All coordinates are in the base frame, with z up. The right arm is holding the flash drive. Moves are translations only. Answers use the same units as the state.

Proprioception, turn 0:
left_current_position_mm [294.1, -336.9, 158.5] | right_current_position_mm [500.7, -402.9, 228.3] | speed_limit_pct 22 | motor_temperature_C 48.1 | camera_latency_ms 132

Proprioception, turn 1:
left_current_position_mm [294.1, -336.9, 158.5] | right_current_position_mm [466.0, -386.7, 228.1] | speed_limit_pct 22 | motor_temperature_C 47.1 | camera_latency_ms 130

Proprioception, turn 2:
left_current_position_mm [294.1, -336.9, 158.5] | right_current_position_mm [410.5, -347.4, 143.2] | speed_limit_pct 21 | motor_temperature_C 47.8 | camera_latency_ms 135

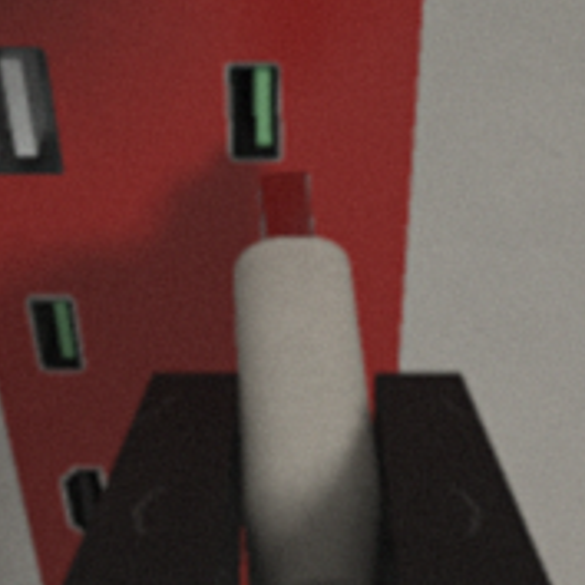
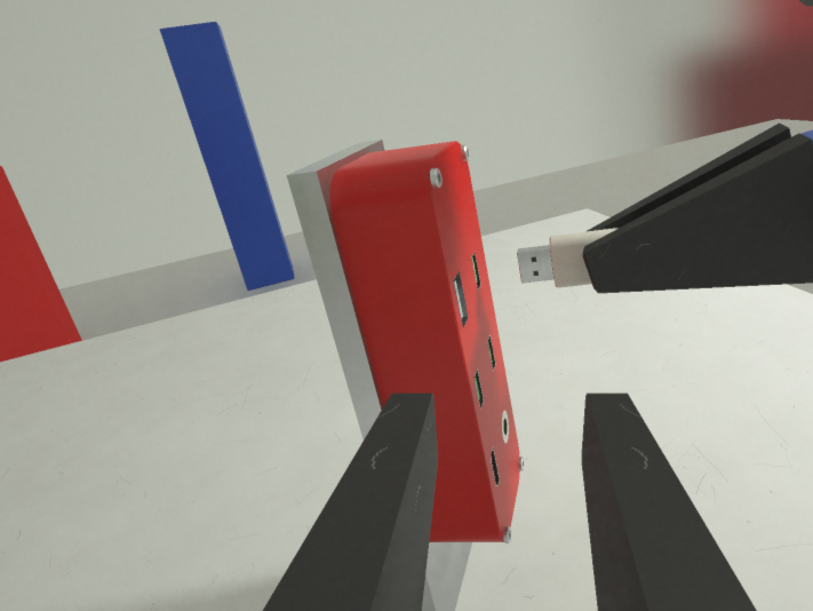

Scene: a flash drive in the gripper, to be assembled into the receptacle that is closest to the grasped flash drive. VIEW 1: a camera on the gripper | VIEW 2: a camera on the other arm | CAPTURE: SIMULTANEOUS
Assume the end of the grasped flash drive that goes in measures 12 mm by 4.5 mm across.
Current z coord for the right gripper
143.2 mm
